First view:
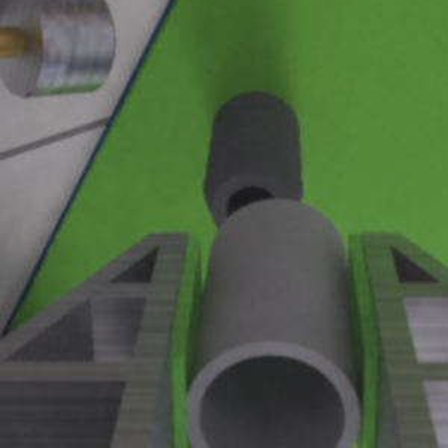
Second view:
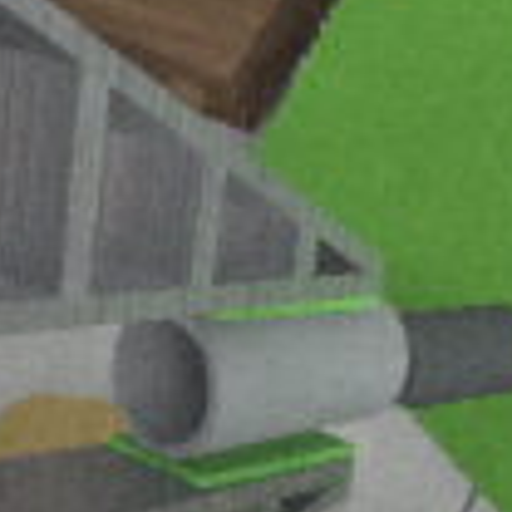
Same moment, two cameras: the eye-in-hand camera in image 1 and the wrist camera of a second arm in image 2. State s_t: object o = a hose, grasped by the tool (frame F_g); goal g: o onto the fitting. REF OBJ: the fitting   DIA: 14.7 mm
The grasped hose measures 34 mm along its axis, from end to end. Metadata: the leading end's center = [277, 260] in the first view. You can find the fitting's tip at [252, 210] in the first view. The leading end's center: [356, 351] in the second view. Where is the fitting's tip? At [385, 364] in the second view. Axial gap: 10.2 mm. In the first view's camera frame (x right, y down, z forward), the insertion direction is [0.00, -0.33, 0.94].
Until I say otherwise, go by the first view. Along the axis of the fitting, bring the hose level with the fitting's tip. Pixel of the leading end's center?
[277, 226]
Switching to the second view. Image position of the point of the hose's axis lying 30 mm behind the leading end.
[190, 377]
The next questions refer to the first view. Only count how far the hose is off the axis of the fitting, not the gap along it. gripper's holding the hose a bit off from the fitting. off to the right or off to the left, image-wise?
to the right
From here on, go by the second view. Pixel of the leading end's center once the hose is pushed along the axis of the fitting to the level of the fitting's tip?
[403, 345]
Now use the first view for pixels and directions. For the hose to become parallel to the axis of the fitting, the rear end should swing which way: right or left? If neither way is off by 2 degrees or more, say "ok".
ok
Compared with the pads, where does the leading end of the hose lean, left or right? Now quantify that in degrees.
Right, 1 degree
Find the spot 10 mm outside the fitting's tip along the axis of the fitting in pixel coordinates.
[250, 242]
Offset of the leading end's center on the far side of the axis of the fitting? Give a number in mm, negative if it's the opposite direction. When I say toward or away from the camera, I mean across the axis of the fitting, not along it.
2
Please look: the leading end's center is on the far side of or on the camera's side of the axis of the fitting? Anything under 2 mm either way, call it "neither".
Far side
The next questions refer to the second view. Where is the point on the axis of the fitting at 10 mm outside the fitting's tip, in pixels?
[339, 371]
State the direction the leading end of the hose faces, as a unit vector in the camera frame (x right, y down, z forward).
[0.56, -0.11, 0.82]
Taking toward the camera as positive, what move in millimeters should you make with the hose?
-4 mm
